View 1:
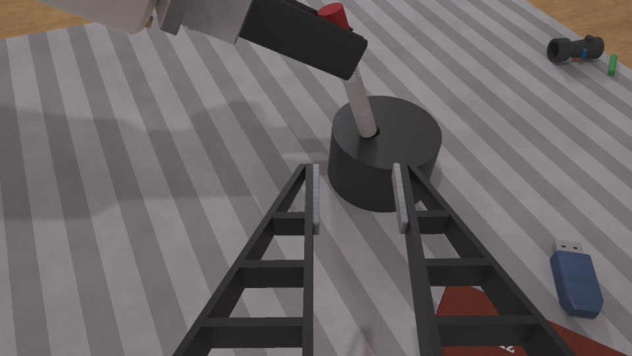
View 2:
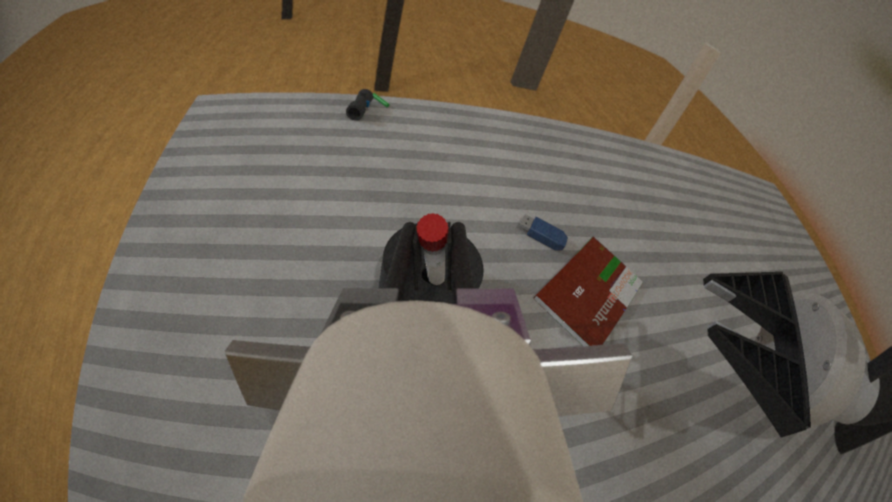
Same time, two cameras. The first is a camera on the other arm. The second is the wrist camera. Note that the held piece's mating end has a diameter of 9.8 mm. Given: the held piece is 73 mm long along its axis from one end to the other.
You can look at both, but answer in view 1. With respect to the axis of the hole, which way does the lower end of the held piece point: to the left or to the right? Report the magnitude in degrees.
Right, 22 degrees
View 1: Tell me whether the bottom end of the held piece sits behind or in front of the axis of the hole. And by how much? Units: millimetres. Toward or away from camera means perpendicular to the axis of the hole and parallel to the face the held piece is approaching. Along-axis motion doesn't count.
In front, 4 mm
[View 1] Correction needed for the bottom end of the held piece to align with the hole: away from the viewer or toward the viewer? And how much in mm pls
Away, 4 mm
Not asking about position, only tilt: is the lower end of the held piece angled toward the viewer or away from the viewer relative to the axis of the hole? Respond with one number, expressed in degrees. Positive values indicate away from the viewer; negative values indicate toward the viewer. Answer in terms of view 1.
-2
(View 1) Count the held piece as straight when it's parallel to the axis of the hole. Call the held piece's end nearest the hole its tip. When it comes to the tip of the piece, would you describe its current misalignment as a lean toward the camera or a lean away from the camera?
Toward
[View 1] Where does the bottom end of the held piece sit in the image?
x=368, y=132
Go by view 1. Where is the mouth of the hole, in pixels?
x=369, y=130
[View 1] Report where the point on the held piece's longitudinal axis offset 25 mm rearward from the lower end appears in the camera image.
x=356, y=95
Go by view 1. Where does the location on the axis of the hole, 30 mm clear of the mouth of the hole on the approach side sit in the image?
x=377, y=86
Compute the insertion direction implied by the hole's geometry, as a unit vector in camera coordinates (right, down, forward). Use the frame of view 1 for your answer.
[-0.05, 0.68, 0.73]
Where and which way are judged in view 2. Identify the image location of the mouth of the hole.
x=430, y=274
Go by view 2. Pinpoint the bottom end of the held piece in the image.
x=436, y=277
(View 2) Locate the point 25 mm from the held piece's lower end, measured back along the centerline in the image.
x=435, y=264
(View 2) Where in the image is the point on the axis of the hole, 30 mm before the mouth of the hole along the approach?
x=441, y=243
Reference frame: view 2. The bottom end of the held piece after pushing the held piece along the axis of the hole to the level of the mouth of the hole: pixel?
x=436, y=278
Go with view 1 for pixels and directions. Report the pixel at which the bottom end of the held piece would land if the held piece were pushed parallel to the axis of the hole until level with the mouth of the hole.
x=368, y=134
